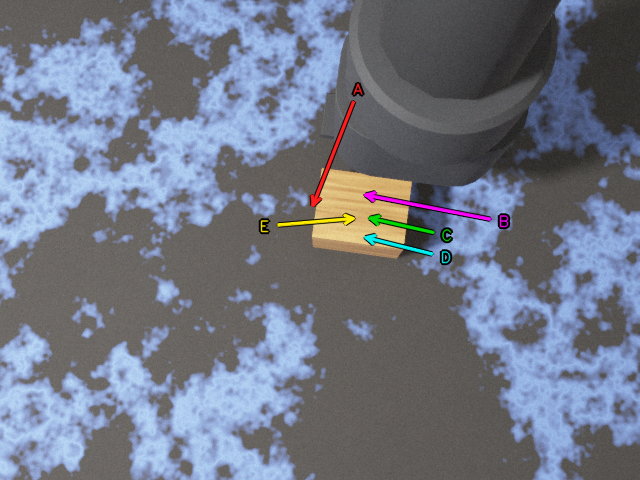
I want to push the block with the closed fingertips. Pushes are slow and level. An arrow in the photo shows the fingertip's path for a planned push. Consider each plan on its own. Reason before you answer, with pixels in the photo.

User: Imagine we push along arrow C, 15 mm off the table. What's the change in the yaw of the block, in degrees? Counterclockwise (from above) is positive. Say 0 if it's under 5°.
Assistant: Center of mass: (360, 214)
Path: (432, 232) to (370, 218)
The line of the push goes through the center of mass.
That leaves almost no lever to turn it.
Answer: 0

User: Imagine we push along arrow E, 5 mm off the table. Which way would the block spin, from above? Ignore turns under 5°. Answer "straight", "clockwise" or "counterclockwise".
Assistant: Center of mass: (360, 214)
Path: (278, 224) to (353, 218)
Looking along the push, its line passes 1 mm left of the center of mass.
That leaves almost no lever to turn it.
Answer: straight
